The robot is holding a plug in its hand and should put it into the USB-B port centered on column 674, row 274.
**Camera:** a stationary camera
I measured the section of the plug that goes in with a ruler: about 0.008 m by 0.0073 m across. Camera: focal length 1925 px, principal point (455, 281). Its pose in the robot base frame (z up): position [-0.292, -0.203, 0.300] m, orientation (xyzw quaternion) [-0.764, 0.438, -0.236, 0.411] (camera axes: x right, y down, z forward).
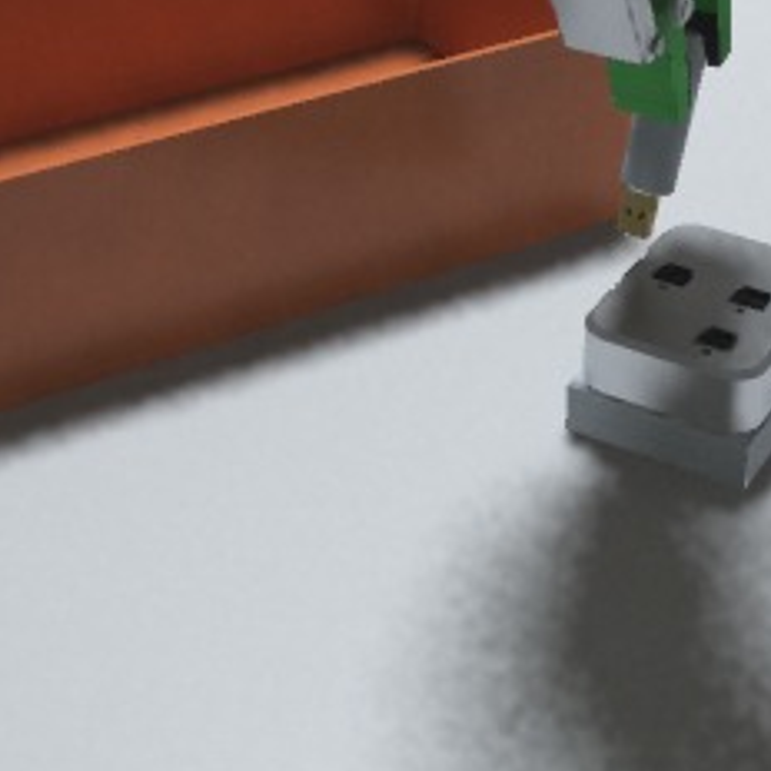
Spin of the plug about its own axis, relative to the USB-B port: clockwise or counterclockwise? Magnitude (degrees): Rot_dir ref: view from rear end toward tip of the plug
Hard to tell from this view: somewhere between 19 degrees clockwise and 27 degrees counterclockwise. A closer look or another angle would help.
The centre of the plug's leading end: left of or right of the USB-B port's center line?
left
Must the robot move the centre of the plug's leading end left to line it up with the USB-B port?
no
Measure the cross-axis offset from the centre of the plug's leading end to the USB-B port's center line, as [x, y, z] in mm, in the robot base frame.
[-0.2, -11.5, 0.0]
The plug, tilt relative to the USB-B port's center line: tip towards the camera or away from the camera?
towards
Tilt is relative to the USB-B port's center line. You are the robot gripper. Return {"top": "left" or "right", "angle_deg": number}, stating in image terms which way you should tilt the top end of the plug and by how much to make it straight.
{"top": "left", "angle_deg": 9}
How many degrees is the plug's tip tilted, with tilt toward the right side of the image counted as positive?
-9°
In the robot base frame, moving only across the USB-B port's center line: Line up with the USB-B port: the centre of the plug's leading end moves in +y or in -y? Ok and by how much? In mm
-y, 11.5 mm
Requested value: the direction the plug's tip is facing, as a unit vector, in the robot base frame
[-0.31, 0.04, -0.95]
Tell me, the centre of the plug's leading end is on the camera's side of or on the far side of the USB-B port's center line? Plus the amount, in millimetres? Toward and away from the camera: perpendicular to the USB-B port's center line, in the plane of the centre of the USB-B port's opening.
far side, 4.8 mm
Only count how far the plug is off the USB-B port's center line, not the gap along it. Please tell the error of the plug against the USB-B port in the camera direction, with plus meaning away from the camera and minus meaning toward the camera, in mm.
+4.8 mm
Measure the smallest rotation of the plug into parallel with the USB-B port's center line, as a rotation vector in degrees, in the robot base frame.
[-2, -18, 0]
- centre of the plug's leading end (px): (635, 232)
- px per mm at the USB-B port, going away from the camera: 2.2
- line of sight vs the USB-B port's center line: 57 degrees
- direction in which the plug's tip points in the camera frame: [-0.19, 0.93, 0.32]
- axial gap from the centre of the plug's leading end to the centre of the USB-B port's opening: 8.8 mm
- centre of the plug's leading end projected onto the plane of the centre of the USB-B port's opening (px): (633, 261)
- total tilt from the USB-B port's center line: 18 degrees
